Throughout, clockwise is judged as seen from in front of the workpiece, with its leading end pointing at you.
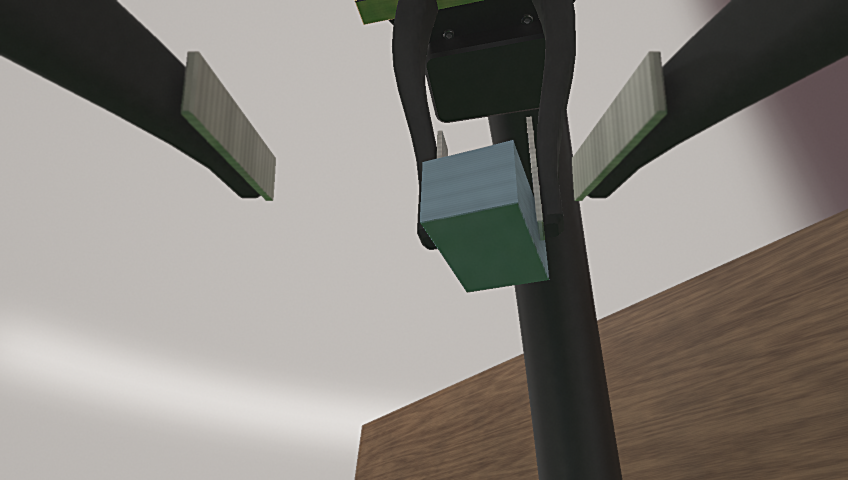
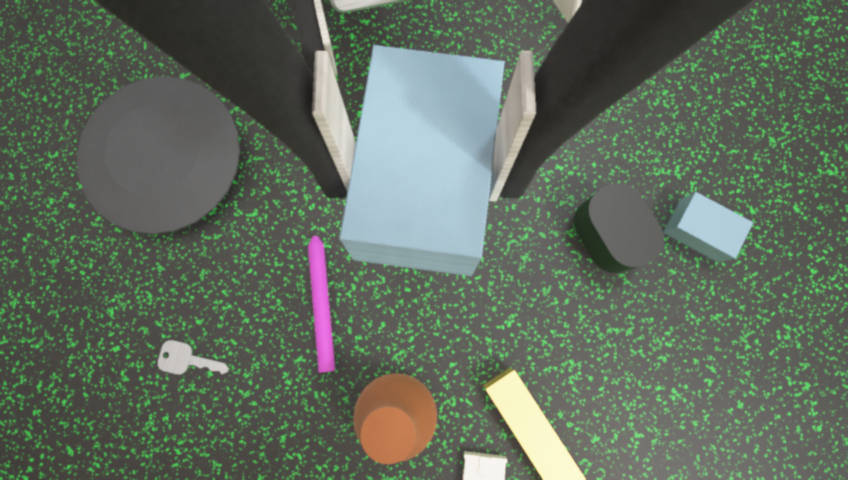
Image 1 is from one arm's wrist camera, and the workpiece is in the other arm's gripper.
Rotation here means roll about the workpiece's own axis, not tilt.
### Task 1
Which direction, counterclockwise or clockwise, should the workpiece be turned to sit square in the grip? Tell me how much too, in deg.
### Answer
Clockwise, 8°
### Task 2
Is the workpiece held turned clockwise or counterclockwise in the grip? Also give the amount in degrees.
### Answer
Counterclockwise, 8°
